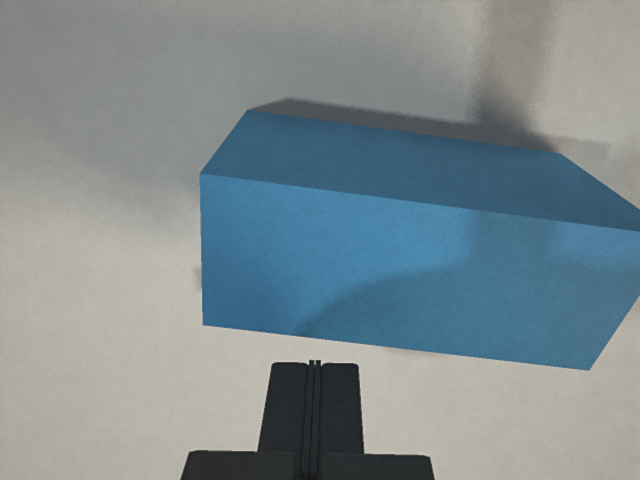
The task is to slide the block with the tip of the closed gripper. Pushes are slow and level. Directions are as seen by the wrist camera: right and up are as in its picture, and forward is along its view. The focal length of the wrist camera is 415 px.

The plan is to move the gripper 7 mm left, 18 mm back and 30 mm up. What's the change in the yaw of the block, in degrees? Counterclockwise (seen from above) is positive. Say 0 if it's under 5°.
-27
